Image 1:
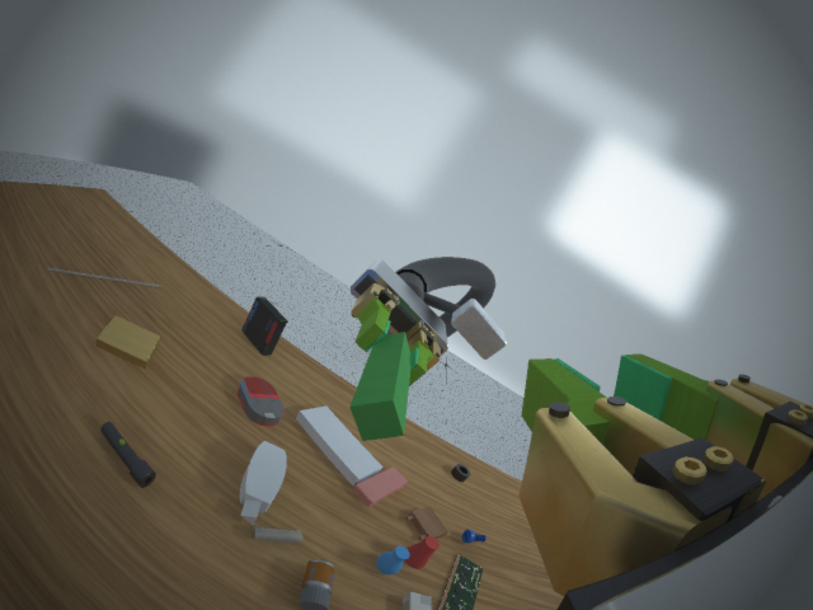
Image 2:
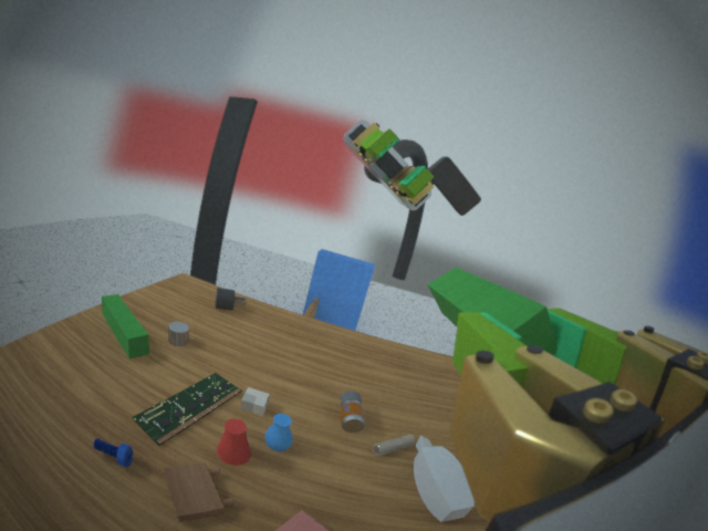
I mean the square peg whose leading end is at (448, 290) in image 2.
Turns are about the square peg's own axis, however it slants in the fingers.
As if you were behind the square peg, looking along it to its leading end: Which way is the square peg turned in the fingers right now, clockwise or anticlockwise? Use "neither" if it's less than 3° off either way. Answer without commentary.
Anticlockwise
